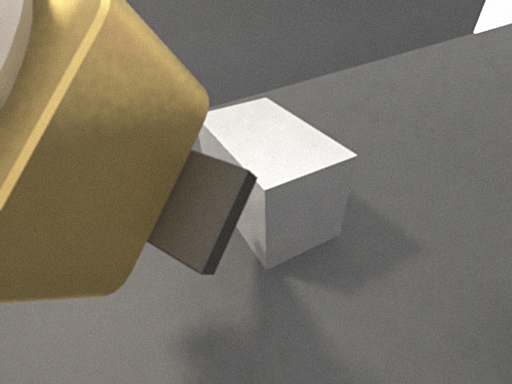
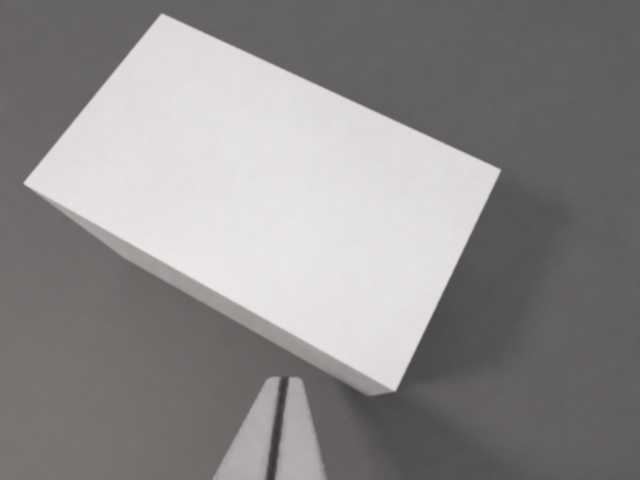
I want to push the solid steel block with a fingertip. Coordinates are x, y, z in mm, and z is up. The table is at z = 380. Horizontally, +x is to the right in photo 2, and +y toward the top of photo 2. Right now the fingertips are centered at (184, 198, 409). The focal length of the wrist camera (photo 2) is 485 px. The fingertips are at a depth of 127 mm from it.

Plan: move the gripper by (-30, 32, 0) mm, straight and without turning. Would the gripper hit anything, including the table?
Yes

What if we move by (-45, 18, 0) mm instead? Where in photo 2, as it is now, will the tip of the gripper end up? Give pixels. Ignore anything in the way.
(122, 314)

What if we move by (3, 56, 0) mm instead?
(299, 189)

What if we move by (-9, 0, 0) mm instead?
(251, 382)

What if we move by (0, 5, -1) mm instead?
(285, 364)

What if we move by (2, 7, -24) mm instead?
(298, 361)
